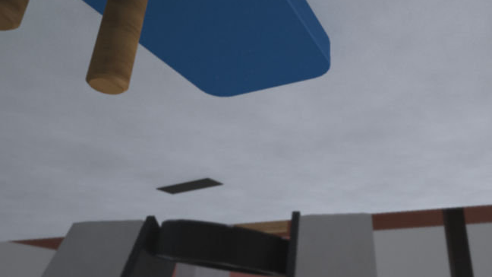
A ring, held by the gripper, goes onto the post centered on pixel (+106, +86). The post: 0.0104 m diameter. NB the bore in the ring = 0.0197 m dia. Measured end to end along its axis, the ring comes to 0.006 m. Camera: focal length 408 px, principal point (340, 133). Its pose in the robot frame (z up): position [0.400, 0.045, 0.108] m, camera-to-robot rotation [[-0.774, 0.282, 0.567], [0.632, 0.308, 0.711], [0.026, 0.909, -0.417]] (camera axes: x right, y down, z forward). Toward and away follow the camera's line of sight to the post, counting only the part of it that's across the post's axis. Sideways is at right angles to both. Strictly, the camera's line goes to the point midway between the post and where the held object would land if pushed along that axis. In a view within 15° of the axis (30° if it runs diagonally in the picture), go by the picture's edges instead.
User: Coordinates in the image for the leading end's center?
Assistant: (231, 234)

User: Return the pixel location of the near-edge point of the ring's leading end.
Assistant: (245, 227)

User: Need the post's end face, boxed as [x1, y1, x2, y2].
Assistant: [88, 78, 123, 94]

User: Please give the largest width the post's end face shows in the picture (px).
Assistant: 36

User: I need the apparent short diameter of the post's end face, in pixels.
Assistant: 14

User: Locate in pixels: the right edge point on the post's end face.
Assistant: (123, 89)

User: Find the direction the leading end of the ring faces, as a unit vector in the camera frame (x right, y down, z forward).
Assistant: [0.13, -0.91, 0.39]

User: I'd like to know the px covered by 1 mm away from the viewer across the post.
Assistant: 1.8

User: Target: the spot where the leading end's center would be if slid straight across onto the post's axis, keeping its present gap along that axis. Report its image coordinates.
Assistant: (66, 249)

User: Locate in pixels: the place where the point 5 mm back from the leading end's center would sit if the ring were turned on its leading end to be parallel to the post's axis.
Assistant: (229, 260)

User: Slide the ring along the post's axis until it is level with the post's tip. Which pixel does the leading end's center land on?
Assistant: (246, 59)

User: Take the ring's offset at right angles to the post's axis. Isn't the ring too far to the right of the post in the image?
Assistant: Yes

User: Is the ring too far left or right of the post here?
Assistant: right

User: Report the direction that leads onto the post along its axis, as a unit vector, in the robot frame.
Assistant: [0.00, 0.00, -1.00]

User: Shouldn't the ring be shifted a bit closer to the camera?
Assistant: No

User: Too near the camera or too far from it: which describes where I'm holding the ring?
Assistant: Too near the camera.

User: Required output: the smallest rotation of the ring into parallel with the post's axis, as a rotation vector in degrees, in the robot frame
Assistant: [-5, -8, 0]

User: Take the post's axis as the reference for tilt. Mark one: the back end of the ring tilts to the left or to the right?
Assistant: left

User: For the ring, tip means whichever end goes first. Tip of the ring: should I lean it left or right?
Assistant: Left.

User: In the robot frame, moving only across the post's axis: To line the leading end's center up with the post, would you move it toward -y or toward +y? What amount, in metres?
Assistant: 0.017 m -y

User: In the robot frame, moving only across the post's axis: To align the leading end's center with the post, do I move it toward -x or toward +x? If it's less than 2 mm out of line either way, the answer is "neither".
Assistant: +x

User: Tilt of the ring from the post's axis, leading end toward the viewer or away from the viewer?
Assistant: toward

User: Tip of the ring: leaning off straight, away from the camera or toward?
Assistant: Toward
